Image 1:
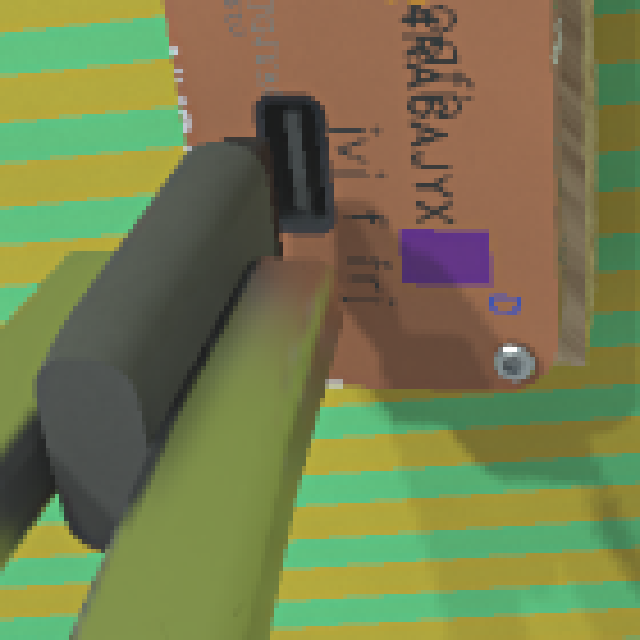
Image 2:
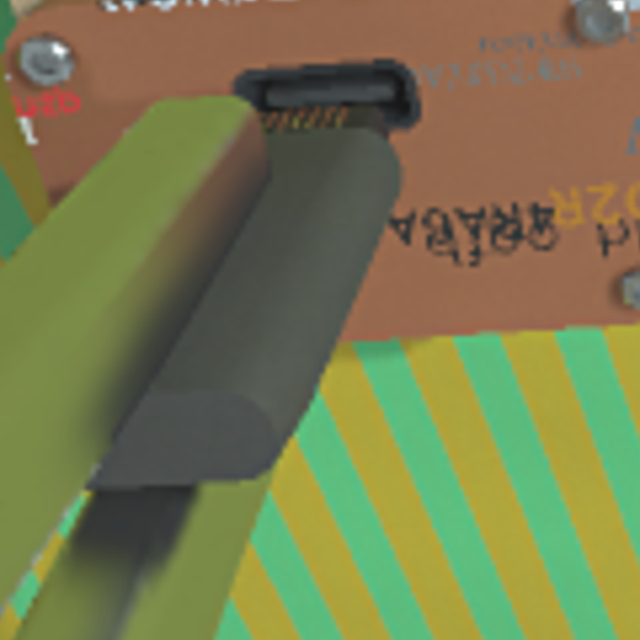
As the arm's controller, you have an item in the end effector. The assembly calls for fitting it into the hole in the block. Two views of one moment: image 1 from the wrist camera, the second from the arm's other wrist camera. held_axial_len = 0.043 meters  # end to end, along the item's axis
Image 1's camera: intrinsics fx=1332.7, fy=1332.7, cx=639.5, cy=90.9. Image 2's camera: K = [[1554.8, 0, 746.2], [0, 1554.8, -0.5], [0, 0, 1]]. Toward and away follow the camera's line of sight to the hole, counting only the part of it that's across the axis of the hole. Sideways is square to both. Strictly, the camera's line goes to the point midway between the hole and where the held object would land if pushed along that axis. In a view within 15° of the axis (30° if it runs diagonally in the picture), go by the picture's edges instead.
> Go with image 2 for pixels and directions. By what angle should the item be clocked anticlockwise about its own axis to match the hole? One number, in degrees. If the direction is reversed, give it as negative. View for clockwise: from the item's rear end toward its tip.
0.0

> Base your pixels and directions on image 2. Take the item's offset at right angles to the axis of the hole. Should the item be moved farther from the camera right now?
Yes

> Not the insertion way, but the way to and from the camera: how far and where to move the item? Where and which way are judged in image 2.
2.2 mm farther from the camera

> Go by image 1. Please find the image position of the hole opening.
(295, 165)

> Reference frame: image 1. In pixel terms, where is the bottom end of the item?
(253, 199)

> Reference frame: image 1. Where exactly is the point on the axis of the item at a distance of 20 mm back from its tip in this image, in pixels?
(192, 303)

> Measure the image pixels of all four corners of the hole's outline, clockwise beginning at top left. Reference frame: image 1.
(261, 101), (314, 102), (327, 227), (278, 225)

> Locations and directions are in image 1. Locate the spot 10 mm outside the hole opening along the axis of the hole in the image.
(271, 209)

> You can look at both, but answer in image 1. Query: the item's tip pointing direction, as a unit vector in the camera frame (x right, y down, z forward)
[0.04, -0.44, 0.90]

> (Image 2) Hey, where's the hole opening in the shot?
(327, 100)

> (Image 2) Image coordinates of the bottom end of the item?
(305, 132)

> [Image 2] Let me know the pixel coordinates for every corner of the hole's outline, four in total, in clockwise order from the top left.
(239, 80), (401, 68), (413, 120), (254, 131)

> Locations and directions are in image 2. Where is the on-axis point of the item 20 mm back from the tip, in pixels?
(236, 255)

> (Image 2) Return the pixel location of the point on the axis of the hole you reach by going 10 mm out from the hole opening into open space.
(298, 152)

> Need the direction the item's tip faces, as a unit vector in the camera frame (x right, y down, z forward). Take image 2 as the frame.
[0.04, -0.45, 0.89]

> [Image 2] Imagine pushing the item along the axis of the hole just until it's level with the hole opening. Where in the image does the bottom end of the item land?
(332, 82)

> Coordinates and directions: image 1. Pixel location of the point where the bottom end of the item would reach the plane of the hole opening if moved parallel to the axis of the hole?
(278, 157)

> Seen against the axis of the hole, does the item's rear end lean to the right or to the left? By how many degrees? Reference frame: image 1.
0.0°
